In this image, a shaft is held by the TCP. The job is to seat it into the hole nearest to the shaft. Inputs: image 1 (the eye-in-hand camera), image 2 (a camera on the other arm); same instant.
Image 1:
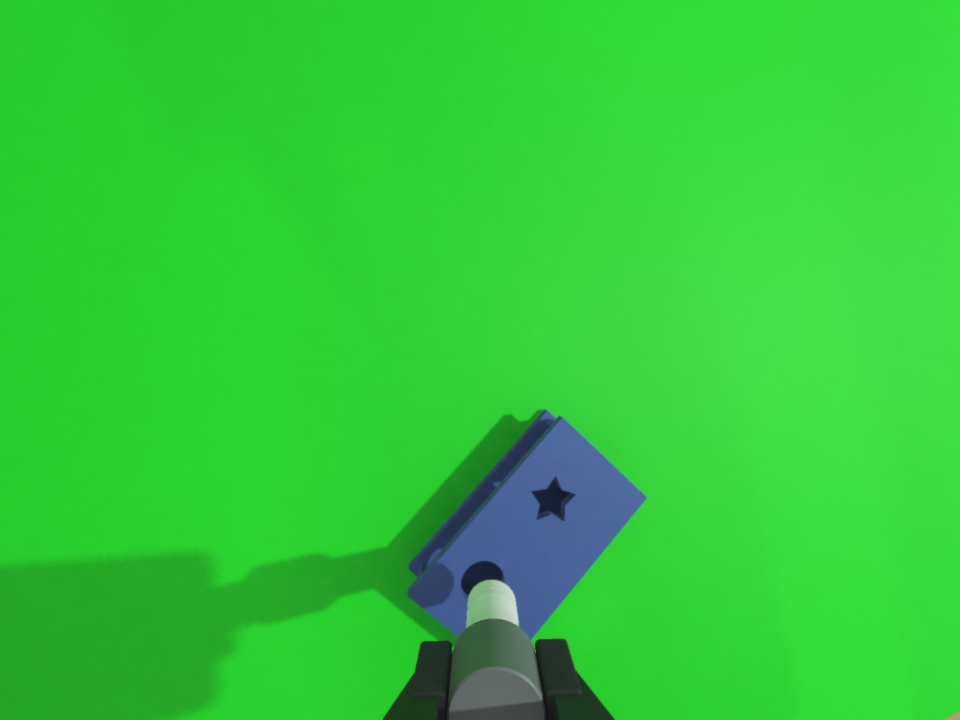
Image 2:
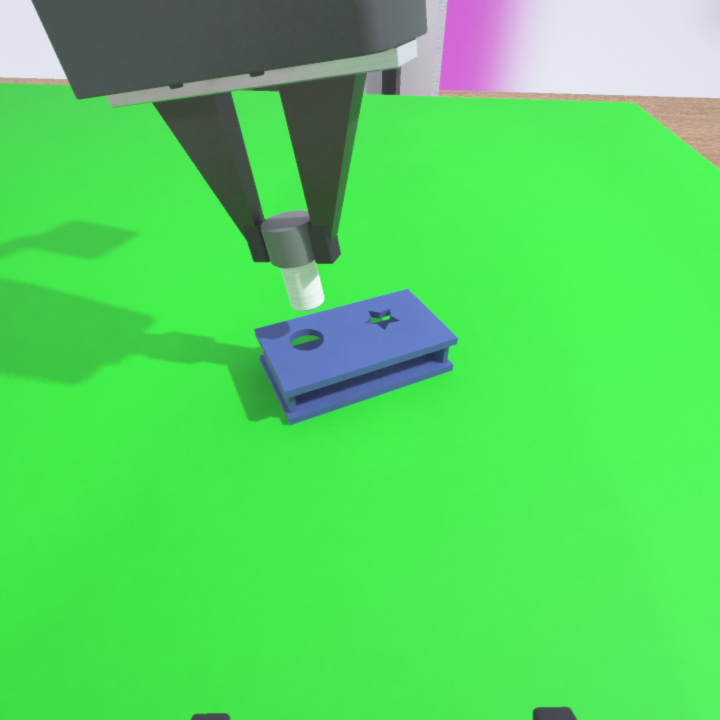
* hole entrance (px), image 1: [482, 583]
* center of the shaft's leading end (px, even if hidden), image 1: [491, 600]
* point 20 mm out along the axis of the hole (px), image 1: [492, 616]
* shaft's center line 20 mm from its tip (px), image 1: [493, 642]
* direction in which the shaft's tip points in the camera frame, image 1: [0.01, -0.01, 1.00]
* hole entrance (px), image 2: [306, 339]
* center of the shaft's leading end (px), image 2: [308, 304]
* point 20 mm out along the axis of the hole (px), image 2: [303, 307]
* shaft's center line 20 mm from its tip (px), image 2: [299, 268]
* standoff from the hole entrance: 19 mm
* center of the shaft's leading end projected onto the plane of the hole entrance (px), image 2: [311, 333]
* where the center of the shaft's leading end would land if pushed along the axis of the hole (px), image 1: [482, 570]

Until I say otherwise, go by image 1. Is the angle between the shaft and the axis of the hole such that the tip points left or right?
right

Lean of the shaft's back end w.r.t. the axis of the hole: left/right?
left

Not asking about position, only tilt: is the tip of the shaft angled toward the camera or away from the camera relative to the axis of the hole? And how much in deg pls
3° away

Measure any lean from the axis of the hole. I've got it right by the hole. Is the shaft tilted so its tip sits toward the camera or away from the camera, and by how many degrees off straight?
Tip away from the camera, 3°

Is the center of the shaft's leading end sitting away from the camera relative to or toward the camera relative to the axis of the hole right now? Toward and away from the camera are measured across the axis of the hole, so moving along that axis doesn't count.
toward

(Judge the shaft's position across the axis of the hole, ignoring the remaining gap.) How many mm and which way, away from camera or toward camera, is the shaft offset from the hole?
5 mm toward the camera.
